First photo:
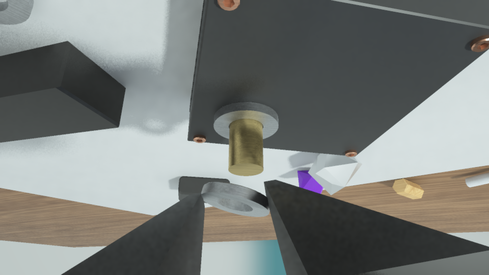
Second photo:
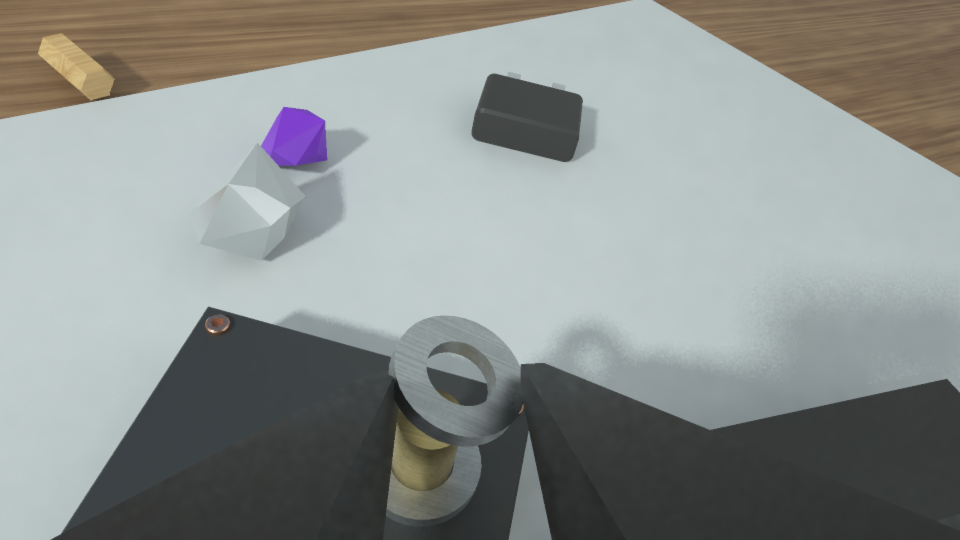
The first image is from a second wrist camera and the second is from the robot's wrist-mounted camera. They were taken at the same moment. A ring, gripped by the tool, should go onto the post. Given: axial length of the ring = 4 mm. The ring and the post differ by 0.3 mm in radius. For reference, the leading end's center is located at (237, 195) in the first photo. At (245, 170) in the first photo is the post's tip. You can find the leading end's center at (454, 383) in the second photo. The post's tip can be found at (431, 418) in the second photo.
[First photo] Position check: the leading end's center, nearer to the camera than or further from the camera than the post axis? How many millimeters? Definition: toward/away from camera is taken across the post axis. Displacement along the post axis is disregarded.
Further, 2.8 mm

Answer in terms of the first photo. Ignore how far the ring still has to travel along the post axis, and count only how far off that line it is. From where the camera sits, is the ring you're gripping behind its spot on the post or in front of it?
Behind

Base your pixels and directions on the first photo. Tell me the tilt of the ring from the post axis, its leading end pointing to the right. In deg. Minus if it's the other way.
13

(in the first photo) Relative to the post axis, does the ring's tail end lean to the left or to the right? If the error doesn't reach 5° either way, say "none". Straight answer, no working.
Left

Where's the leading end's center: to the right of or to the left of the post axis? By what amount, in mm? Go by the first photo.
Left, 3.3 mm

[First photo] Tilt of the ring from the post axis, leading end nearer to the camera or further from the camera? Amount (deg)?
Nearer, 1°

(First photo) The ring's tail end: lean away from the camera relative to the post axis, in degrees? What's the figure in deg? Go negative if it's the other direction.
1
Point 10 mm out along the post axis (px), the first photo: (245, 194)
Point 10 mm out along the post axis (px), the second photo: (436, 392)
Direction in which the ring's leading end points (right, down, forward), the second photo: [-0.38, 0.62, 0.68]
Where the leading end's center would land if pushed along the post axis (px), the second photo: (448, 407)
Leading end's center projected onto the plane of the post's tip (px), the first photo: (237, 172)
